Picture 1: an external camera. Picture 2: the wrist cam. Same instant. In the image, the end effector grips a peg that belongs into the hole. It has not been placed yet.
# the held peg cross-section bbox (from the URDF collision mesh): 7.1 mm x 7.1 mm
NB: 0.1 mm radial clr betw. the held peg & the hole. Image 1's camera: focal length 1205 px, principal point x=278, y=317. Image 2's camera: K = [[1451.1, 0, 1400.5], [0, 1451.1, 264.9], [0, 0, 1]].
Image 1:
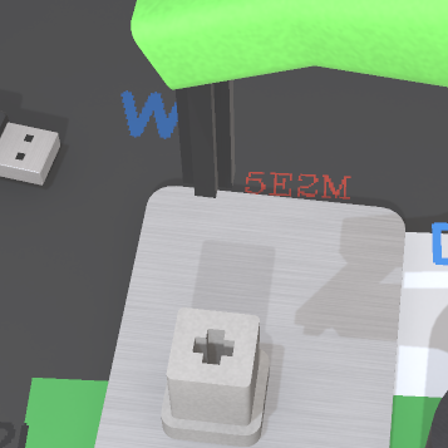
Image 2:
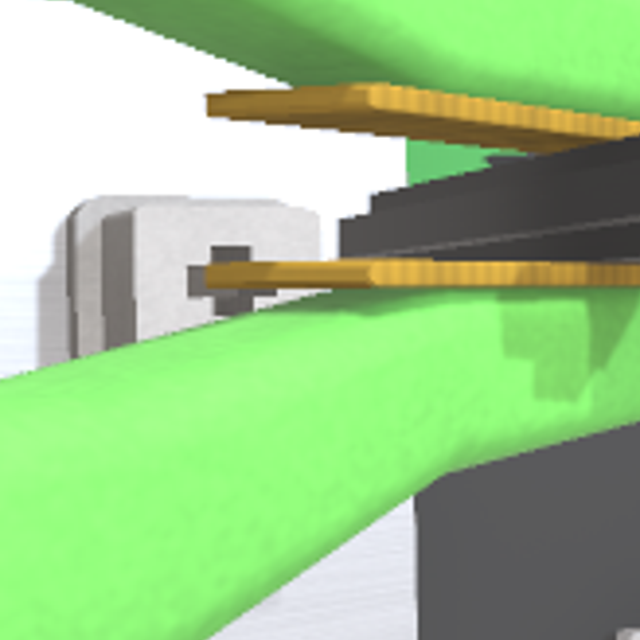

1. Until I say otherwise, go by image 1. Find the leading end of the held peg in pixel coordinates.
x=209, y=177

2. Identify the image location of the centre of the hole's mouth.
x=213, y=346

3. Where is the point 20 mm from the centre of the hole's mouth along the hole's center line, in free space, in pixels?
x=210, y=287

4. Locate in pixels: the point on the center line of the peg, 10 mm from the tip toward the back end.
x=206, y=133

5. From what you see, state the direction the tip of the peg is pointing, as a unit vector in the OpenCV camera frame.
[-0.02, 0.51, 0.86]

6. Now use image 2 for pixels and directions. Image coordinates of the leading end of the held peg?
x=391, y=239

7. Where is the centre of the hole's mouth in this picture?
x=232, y=280

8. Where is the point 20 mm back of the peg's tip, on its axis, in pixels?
x=485, y=224

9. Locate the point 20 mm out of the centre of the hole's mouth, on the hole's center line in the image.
x=289, y=276

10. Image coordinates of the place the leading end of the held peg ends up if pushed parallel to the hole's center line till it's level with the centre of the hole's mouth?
x=217, y=260

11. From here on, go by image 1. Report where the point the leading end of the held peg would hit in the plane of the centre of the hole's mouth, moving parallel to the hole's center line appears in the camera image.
x=218, y=357

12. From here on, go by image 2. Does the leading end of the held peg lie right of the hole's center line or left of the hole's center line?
left

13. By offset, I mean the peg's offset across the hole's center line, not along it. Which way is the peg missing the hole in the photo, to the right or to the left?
It's missing it to the left.

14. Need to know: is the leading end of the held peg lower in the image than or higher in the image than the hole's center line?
higher

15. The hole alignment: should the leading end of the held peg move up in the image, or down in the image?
down
